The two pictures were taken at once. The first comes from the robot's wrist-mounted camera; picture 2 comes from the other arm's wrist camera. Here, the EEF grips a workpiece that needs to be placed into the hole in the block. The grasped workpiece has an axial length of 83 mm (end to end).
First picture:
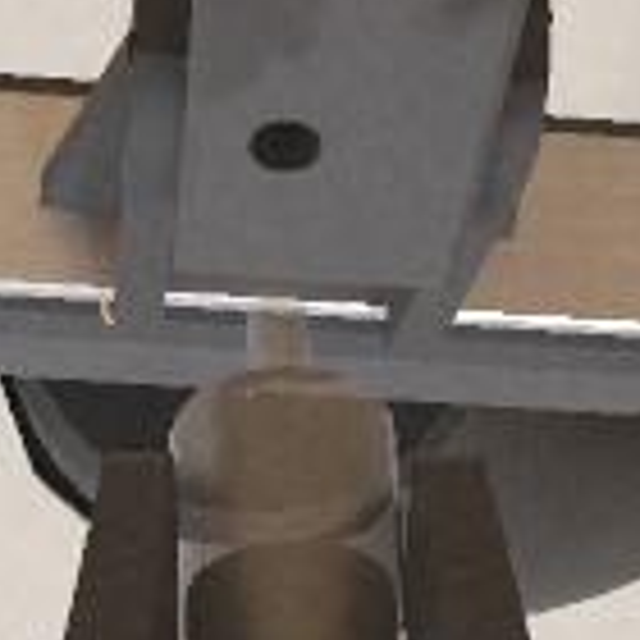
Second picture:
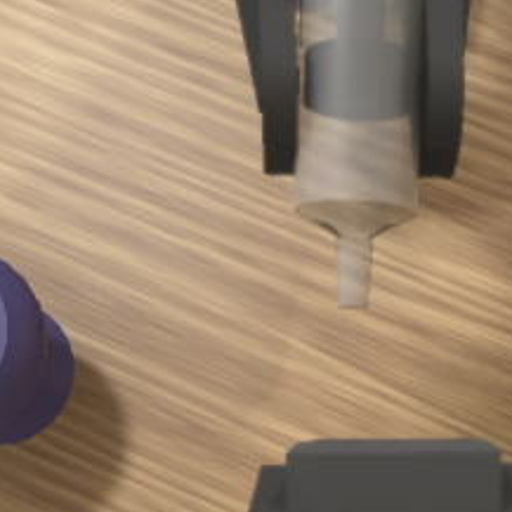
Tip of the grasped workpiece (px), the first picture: (276, 304)
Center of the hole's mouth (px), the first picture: (285, 146)
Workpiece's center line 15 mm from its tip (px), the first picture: (284, 466)
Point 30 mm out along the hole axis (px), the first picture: (284, 448)
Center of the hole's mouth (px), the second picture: (359, 440)
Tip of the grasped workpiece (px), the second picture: (352, 307)
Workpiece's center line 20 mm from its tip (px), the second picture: (357, 152)
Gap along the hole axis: 17 mm
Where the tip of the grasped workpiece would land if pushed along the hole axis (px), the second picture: (353, 440)
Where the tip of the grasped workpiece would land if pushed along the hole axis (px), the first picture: (277, 135)

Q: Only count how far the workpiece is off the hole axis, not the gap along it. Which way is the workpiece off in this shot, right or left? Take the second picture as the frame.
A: It's off to the left.

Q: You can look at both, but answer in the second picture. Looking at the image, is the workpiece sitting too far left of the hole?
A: Yes

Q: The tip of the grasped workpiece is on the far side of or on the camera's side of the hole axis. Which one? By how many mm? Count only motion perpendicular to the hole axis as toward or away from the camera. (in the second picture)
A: 1 mm to the far side

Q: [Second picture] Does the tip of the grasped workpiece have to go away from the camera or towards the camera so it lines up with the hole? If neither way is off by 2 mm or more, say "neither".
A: neither

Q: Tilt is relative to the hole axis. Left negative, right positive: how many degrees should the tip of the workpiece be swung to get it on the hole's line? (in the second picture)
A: 2°

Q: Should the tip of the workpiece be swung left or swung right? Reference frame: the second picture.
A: It should be swung right.
